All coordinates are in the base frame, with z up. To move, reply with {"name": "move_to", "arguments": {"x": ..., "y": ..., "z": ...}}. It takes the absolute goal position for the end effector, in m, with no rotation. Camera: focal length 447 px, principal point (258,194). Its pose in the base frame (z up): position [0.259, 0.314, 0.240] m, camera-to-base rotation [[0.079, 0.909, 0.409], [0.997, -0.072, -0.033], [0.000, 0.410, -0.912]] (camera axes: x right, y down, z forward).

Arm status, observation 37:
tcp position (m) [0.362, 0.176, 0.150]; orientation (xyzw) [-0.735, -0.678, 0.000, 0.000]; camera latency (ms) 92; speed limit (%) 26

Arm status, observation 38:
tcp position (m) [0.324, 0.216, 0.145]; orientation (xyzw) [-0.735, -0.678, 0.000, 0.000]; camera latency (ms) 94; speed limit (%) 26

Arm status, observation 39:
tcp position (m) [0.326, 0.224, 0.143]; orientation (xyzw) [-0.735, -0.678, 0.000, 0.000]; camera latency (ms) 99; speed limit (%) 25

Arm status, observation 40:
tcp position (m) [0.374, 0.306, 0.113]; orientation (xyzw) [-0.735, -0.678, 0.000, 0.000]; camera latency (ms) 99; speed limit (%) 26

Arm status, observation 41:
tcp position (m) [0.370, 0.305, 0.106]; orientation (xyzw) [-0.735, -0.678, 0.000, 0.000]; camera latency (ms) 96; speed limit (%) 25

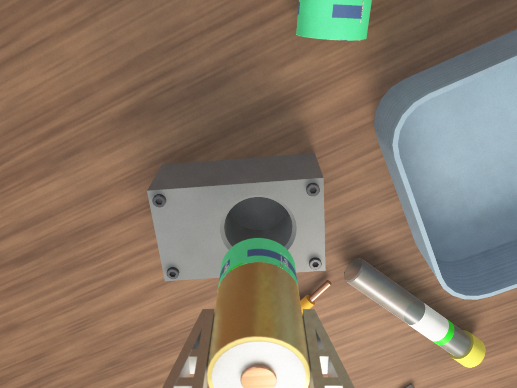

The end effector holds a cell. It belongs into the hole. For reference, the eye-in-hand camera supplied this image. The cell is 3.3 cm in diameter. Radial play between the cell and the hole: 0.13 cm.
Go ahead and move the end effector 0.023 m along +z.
{"name": "move_to", "arguments": {"x": 0.370, "y": 0.305, "z": 0.129}}

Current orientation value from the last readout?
[-0.735, -0.678, 0.000, 0.000]

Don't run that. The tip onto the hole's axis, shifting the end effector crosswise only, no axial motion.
{"name": "move_to", "arguments": {"x": 0.370, "y": 0.305, "z": 0.106}}
